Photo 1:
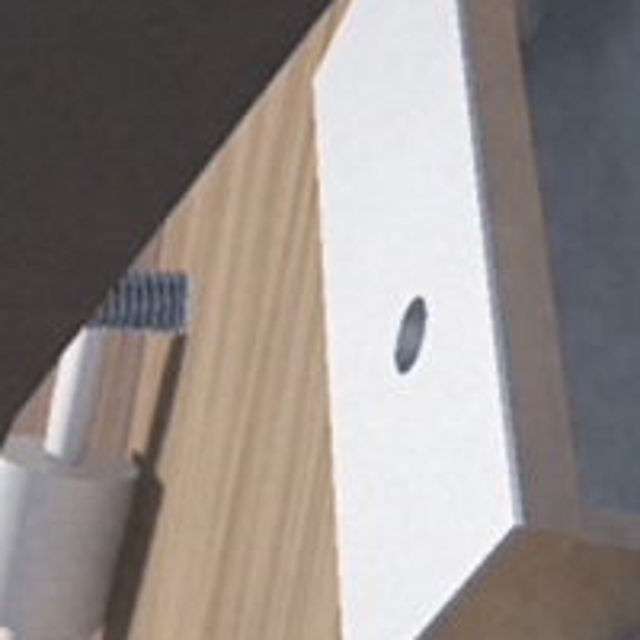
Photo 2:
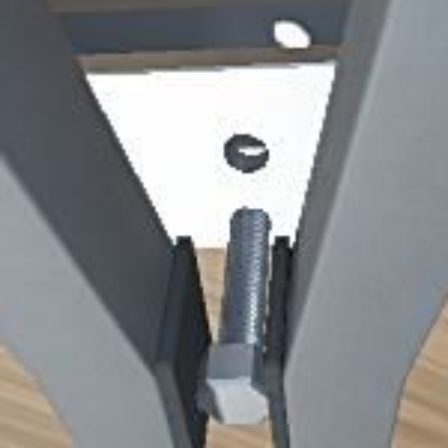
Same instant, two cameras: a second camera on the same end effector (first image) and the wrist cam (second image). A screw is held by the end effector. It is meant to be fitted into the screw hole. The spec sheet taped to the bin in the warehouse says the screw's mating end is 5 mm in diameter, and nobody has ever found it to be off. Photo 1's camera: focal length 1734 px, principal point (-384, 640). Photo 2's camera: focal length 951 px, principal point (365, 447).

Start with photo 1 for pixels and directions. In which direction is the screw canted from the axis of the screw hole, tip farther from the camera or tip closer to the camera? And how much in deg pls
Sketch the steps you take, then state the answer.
If it were straight, the screw would be seen about 77° from end-on
It's seen about 80° from end-on
Its back end leans 80 - 77 = 3° farther from the camera, so its tip points closer to the camera
=> 3 degrees closer

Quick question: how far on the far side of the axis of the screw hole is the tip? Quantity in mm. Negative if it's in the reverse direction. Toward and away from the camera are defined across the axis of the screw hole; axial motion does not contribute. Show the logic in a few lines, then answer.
Photo 1: tip at (183, 302), screw hole at (410, 335)
Photo 2: tip at (250, 220), screw hole at (245, 153)
Let g be the gap along the axis, d the offset away from photo 1's camera, and s the offset downward in photo 1
s ≈ -0.2 mm
In photo 1 it looks 15.9 mm out along the axis: 0.94 g + 0.33 d = 15.9
In photo 2 it looks 7.2 mm out along the axis: 0.6 g + 0.73 d + 0.32 s = 7.2
Solving: g = 18.9 mm, d = -5.6 mm
=> -5.6

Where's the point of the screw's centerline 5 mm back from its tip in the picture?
(115, 299)

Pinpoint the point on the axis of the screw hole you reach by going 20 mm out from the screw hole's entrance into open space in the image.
(151, 301)

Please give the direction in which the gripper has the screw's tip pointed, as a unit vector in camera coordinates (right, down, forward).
[0.99, 0.07, -0.12]

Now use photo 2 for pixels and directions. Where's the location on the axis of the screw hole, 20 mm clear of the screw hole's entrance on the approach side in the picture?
(225, 256)

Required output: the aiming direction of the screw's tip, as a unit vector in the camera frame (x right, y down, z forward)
[0.00, -0.85, 0.53]

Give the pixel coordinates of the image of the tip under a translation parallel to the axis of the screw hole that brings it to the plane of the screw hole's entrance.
(267, 124)

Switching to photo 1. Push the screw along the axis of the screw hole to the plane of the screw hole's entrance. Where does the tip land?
(437, 336)

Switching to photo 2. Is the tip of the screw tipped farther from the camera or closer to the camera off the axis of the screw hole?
Closer

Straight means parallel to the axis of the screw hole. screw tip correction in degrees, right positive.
4

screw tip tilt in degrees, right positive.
-4
